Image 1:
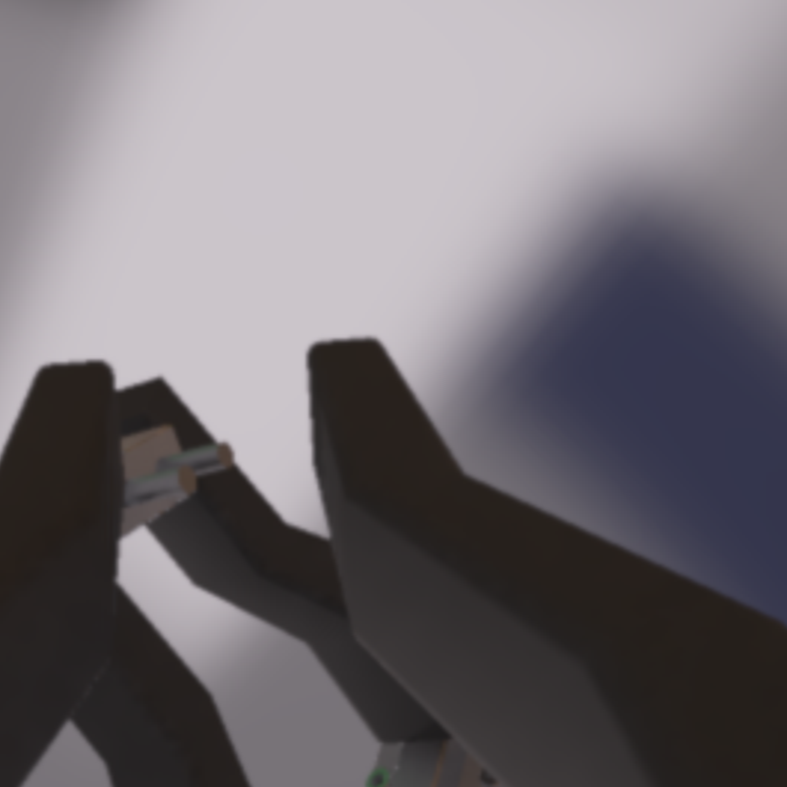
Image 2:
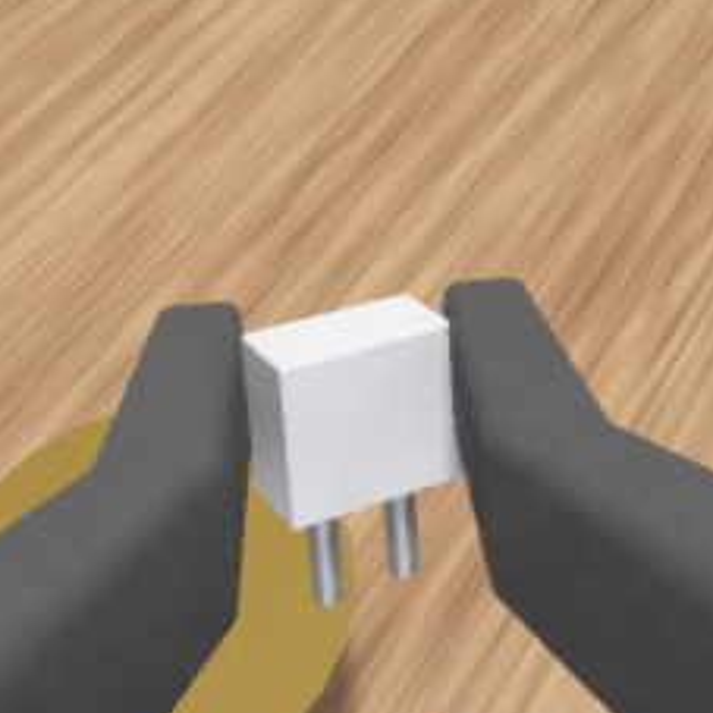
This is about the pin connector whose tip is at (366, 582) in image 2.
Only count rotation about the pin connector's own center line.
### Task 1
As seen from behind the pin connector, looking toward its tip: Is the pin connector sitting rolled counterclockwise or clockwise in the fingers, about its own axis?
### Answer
Counterclockwise

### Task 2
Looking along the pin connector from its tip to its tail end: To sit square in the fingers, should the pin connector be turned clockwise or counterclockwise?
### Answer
Counterclockwise
